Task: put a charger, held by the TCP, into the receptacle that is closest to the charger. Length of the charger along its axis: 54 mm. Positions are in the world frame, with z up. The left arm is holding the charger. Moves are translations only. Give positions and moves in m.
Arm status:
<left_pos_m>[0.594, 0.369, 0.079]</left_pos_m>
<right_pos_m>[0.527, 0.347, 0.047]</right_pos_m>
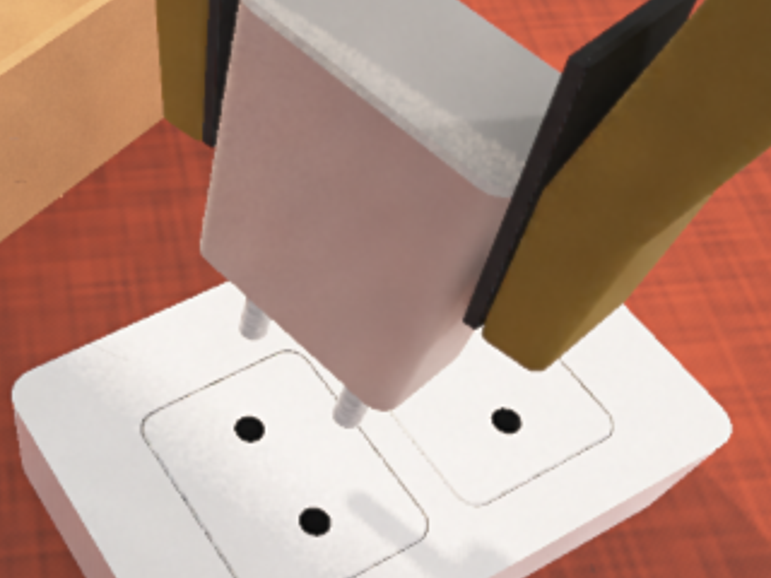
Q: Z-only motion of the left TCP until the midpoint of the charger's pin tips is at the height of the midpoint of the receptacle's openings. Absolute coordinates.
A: [0.594, 0.369, 0.059]

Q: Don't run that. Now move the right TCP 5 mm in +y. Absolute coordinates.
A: [0.527, 0.352, 0.047]
